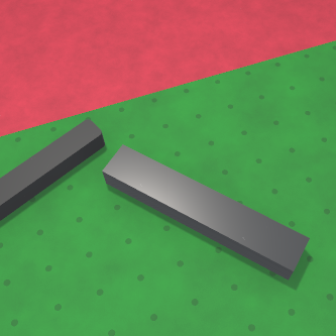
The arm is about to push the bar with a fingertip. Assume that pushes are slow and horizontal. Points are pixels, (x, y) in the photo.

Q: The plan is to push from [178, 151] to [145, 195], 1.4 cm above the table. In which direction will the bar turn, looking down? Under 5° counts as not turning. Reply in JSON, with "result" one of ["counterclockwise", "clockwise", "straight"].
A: {"result": "counterclockwise"}
